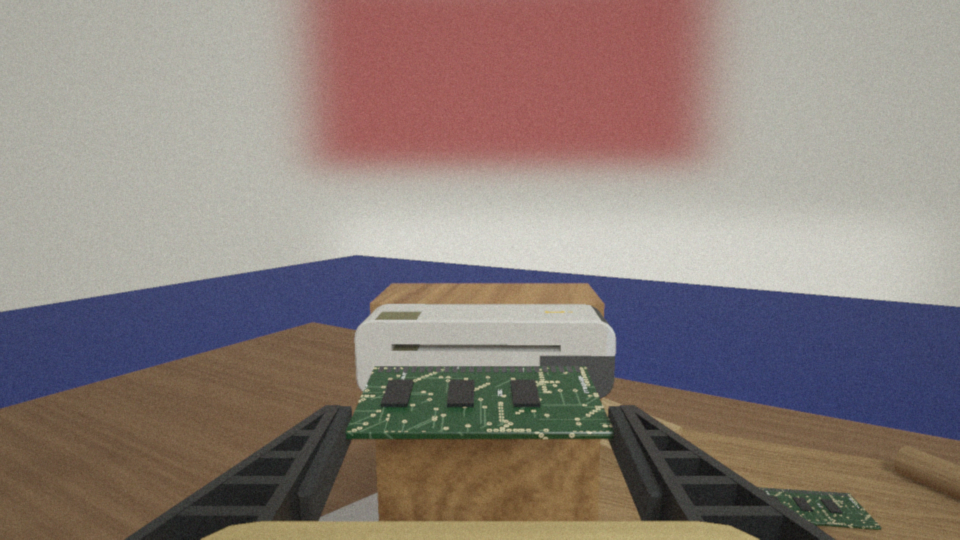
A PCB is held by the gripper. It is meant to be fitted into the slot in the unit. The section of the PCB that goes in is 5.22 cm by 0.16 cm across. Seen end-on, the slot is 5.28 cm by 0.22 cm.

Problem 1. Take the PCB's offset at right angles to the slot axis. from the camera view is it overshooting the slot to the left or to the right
to the right
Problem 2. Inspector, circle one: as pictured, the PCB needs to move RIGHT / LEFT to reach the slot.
Left
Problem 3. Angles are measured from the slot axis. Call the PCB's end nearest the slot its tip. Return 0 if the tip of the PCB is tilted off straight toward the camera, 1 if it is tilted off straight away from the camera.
0
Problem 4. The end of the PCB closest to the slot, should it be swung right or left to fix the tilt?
It should be swung right.
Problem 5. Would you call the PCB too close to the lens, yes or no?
Yes
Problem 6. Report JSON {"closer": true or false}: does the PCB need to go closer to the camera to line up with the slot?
{"closer": false}
